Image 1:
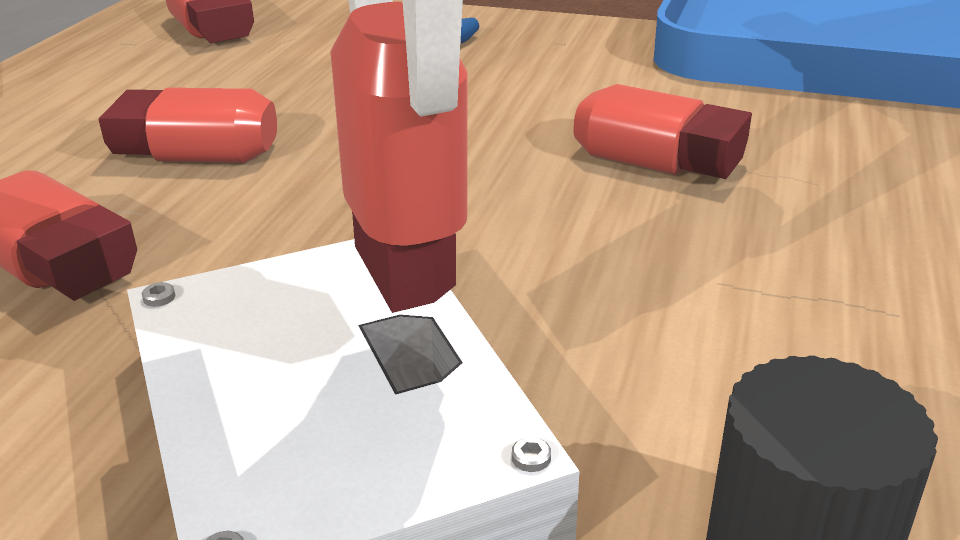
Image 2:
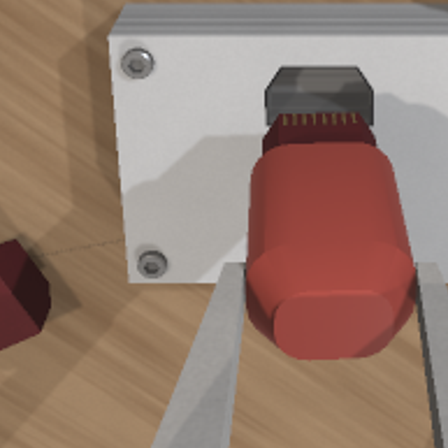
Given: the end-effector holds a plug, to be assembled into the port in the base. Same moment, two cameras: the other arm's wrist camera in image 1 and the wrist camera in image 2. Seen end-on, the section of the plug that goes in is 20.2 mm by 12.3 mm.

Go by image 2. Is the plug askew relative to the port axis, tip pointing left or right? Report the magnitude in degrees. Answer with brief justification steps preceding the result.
Tip at [318, 142]
30 mm back along its center line: [328, 254]
If it were straight, that would be at [317, 254]
The difference has a component of 10.7 px right
At about 6.77 px/mm, that's 10.7 / 6.77 = 1.6 mm
Its back end leans asin(1.6 / 30) = 3° that way, so its tip points left
=> 3 degrees left
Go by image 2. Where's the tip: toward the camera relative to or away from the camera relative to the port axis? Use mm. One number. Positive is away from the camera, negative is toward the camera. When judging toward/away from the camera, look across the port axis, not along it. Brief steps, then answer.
Image 2: tip at [318, 142], port at [319, 96]
Image 1: tip at [407, 271], port at [412, 348]
Let g be the gap along the axis, d the offset away from image 2's camera, and s the offset to the right in image 2
s ≈ 0.0 mm
In image 2 it looks 8.1 mm out along the axis: 0.49 g + 0.87 d = 8.1
In image 1 it looks 13.1 mm out along the axis: 0.79 g - 0.17 d - 0.58 s = 13.1
Solving: g = 16.6 mm, d = 0.0 mm
=> 0.0
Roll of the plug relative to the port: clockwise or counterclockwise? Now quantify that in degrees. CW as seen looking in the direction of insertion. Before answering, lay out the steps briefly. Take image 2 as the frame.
Across its tip, its midline runs from [262, 144] to [374, 140]
Matched to the port, that would run from [262, 144] to [374, 140]
So it's rolled about 0°
=> 0 degrees
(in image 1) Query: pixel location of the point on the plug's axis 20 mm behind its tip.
[402, 168]
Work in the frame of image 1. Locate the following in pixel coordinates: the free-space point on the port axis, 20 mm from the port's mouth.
[405, 254]
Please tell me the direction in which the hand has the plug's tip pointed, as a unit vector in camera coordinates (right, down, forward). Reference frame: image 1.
[-0.01, 0.81, 0.59]
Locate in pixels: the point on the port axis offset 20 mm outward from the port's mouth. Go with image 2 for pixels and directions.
[318, 153]
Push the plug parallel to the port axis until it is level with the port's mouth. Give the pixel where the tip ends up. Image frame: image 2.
[319, 96]
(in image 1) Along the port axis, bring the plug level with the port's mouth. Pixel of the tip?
[412, 348]
